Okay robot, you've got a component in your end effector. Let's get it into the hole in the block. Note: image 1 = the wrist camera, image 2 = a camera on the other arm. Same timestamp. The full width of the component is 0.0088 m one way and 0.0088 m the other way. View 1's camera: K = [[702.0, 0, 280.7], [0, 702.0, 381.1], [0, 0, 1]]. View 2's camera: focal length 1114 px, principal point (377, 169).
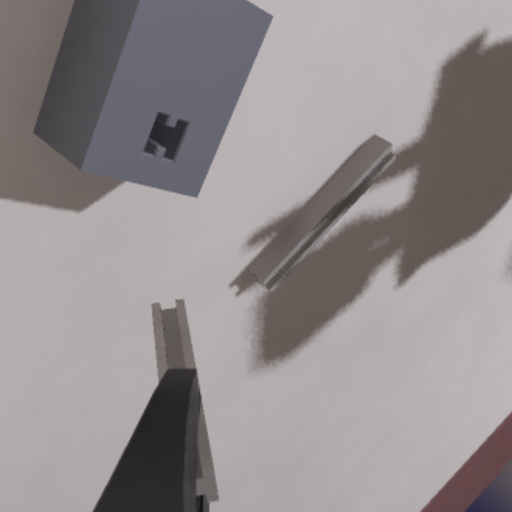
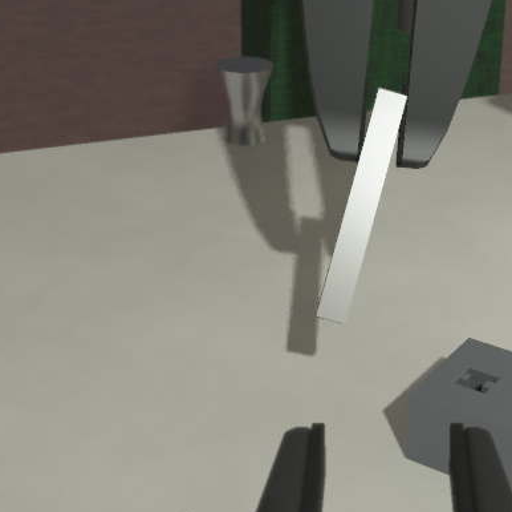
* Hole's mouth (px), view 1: (166, 138)
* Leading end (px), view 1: (170, 315)
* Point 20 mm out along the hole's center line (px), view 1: (217, 172)
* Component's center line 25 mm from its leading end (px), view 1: (176, 363)
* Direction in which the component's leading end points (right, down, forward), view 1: [-0.19, -0.55, 0.82]
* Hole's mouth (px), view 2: (476, 379)
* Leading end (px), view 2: (330, 320)
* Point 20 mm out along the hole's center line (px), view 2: (481, 318)
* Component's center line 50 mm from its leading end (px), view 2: (374, 159)
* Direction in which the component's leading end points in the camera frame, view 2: [-0.26, 0.95, -0.17]
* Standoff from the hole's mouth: 12.0 mm
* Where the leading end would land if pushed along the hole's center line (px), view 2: (329, 355)
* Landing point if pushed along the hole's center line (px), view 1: (144, 293)
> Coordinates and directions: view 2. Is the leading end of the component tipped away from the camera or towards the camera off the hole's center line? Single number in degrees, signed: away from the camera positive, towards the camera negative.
-32
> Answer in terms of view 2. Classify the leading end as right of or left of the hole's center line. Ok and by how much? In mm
Left, 43.7 mm
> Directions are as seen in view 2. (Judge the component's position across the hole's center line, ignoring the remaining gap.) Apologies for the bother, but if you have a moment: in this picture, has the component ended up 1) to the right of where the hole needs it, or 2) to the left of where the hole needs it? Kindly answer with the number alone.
2
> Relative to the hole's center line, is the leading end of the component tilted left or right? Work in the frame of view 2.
Left
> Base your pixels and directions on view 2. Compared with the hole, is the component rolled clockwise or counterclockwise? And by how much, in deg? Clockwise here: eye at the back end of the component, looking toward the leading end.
Counterclockwise, 32°
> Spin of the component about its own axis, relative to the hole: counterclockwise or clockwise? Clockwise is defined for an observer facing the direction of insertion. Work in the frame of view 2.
Counterclockwise
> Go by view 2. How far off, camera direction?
9.0 mm too far from the camera.
